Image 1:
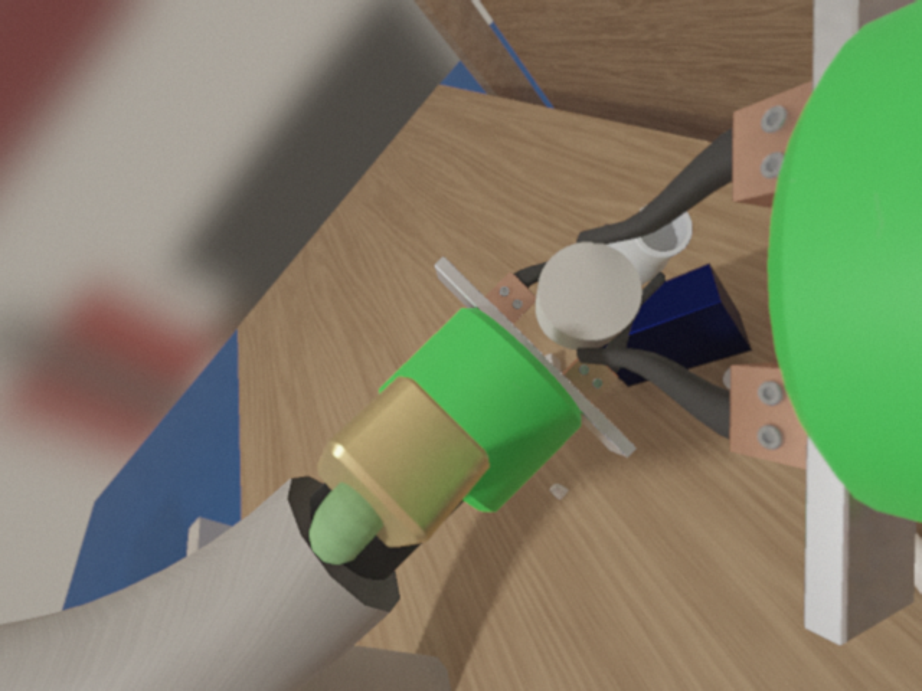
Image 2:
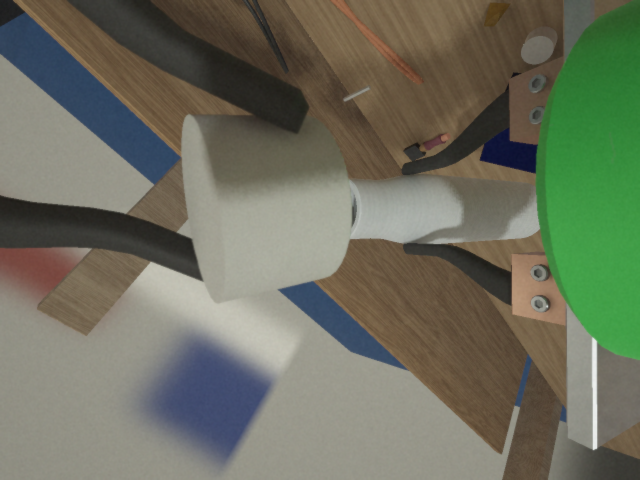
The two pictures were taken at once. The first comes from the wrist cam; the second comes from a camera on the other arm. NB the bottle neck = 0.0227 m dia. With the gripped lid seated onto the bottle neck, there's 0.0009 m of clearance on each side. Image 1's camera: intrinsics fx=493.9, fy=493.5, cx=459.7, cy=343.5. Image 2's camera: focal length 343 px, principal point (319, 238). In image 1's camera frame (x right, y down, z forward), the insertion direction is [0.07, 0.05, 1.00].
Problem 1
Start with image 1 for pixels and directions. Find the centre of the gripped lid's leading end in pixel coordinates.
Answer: (580, 306)
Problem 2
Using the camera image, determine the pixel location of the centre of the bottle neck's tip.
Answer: (663, 228)
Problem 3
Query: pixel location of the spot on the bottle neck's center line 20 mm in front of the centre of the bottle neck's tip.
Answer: (682, 212)
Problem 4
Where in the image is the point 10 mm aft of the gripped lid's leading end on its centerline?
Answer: (585, 298)
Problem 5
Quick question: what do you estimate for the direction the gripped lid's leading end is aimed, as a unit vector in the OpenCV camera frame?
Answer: [0.11, 0.17, 0.98]
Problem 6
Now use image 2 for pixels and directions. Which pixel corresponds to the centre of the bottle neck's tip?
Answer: (341, 208)
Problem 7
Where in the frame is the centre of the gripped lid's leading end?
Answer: (308, 199)
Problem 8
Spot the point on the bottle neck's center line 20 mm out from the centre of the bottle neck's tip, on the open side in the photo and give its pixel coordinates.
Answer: (293, 208)
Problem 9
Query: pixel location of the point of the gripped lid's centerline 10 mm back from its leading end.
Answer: (251, 206)
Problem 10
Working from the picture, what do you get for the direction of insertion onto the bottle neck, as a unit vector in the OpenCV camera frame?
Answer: [0.85, -0.04, 0.52]
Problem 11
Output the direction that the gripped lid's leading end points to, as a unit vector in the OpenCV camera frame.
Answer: [0.87, -0.16, 0.46]
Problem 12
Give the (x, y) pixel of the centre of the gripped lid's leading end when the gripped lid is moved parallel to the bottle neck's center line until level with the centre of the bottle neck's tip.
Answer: (470, 203)
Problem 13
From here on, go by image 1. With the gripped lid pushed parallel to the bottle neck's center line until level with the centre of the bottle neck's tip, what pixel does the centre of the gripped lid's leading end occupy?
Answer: (561, 320)
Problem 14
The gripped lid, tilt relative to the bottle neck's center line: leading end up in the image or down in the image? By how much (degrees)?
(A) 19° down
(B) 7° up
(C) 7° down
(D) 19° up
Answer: C
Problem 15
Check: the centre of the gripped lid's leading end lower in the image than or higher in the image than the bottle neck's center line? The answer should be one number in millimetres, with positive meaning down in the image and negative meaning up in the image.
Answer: 35.9
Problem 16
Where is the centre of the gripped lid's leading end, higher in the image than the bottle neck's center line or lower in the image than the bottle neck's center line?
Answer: Lower
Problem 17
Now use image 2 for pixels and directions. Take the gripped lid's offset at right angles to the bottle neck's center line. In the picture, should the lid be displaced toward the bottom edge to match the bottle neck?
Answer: Yes
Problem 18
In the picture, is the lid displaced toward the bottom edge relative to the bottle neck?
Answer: No
